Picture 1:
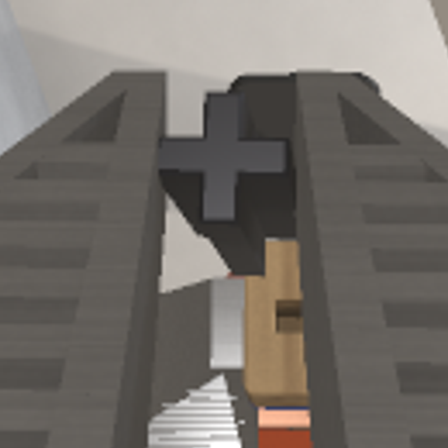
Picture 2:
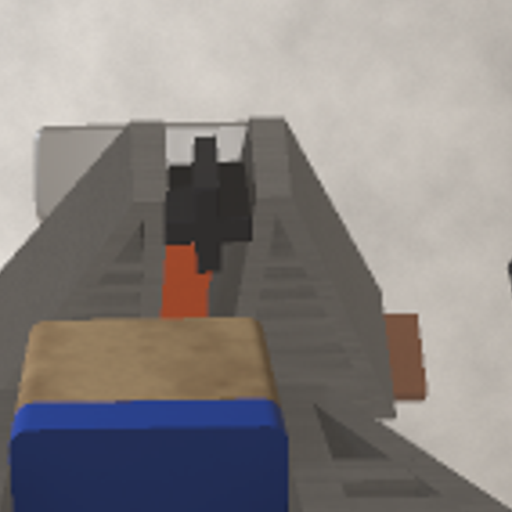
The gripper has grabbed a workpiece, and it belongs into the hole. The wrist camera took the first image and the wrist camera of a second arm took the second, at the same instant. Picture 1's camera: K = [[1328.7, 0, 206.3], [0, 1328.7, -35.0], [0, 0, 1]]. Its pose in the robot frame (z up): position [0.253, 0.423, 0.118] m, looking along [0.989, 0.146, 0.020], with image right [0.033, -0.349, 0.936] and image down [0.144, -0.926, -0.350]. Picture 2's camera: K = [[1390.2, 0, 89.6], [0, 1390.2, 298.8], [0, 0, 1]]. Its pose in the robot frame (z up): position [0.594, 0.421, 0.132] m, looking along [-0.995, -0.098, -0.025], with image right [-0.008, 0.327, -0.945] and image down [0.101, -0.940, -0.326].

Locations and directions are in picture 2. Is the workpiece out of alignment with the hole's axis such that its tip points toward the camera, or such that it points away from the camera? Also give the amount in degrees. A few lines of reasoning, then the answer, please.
Tip at (207, 231)
30 mm back along its center line: (206, 181)
If it were straight, that would be at (198, 171)
The difference has a component of 10.6 px away from the camera
At about 6.21 px/mm, that's 10.6 / 6.21 = 1.7 mm
Its rear end leans asin(1.7 / 30) = 3° that way, so its tip points toward the camera
Answer: Toward, 3 degrees
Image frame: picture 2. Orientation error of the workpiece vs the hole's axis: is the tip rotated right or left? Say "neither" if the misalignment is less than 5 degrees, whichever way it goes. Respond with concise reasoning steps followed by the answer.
Tip at (207, 231)
30 mm back along its center line: (206, 181)
If it were straight, that would be at (198, 171)
The difference has a component of 7.7 px right
At about 6.46 px/mm, that's 7.7 / 6.46 = 1.2 mm
Its rear end leans asin(1.2 / 30) = 2° that way, so its tip points left
Answer: neither
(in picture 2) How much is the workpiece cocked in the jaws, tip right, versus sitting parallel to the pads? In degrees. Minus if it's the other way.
-5
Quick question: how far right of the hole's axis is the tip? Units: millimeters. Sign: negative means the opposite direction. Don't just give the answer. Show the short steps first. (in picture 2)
Tip at (207, 231), hole at (148, 423)
Gap along the axis ≈ 54.2 mm
Pushed straight in, it lands at (234, 402)
Its miss has a component of 88.2 px right
Scale that way ≈ 10.13 px/mm
Offset = 88.2 / 10.13 = 8.7 mm
Answer: 8.7
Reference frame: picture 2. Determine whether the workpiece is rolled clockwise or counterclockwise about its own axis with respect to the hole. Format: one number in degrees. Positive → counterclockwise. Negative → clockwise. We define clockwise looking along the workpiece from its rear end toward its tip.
-2
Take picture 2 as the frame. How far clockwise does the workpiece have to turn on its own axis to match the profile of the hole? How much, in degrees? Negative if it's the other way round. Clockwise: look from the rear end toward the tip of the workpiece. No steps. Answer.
-2
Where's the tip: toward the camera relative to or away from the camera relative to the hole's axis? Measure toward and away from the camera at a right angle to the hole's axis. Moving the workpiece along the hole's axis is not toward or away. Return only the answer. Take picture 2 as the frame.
Toward
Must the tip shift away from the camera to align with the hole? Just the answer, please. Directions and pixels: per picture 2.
Yes
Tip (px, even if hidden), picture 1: (251, 223)
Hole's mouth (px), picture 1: (319, 316)
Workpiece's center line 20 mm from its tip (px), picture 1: (236, 189)
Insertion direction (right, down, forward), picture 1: [0.06, 0.40, 0.92]
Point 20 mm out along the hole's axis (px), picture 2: (146, 345)
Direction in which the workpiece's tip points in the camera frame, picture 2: [-0.08, 0.31, -0.95]
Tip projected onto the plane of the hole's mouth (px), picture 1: (261, 301)
